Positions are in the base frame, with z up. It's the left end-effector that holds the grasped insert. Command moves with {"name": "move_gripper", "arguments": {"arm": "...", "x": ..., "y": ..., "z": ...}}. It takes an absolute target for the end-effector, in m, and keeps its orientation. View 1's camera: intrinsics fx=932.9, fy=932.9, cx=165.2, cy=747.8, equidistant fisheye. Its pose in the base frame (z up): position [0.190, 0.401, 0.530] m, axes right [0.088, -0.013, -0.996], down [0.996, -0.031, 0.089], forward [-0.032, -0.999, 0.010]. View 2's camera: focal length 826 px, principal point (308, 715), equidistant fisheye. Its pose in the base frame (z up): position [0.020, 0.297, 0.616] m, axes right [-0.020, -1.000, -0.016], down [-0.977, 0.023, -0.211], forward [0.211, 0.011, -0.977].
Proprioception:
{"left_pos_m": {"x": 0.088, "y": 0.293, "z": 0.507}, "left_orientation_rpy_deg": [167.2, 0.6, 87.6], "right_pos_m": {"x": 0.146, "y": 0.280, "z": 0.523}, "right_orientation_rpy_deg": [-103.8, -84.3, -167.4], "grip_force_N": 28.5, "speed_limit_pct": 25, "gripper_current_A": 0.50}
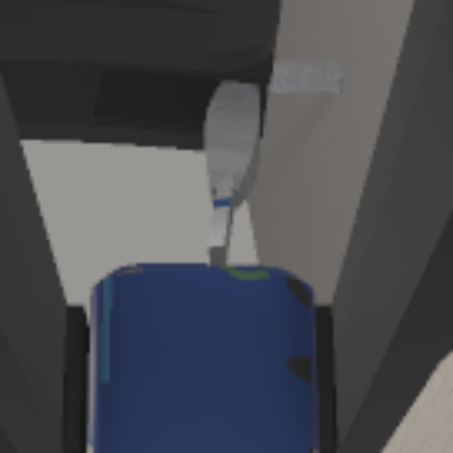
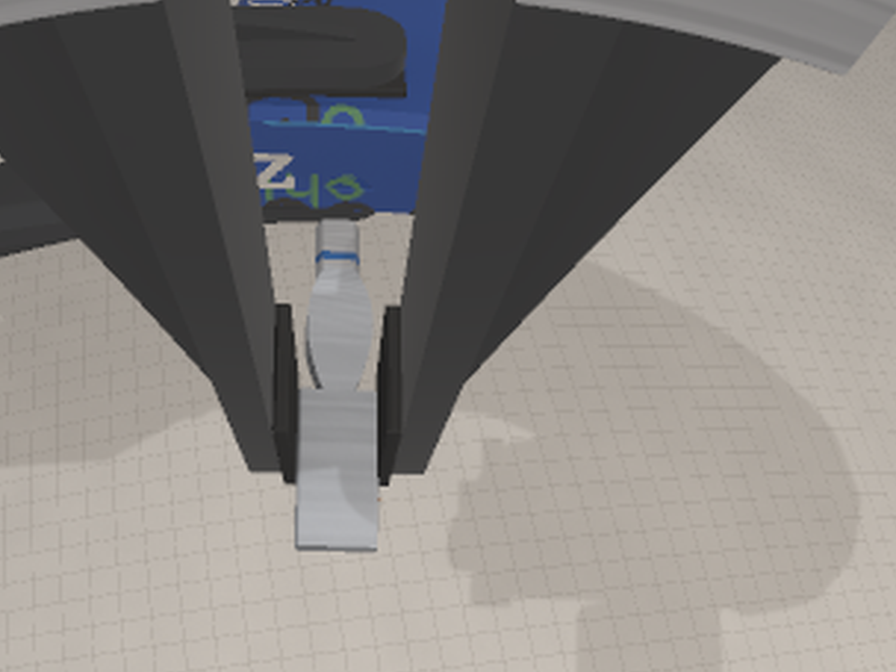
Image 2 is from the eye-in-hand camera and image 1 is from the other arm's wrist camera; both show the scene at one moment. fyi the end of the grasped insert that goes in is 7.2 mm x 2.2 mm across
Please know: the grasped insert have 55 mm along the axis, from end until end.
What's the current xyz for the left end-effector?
{"x": 0.088, "y": 0.293, "z": 0.507}
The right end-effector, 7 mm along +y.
{"name": "move_gripper", "arguments": {"arm": "right", "x": 0.146, "y": 0.287, "z": 0.523}}
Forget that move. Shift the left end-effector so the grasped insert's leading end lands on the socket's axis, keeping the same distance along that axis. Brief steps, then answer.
Now at {"x": 0.088, "y": 0.293, "z": 0.507}
Move by {"x": 0.000, "y": -0.001, "z": -0.001}
x: 0.088 + 0.000 = 0.088
y: 0.293 - 0.001 = 0.292
z: 0.507 - 0.001 = 0.506
So: {"name": "move_gripper", "arguments": {"arm": "left", "x": 0.088, "y": 0.292, "z": 0.506}}
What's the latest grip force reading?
28.5 N
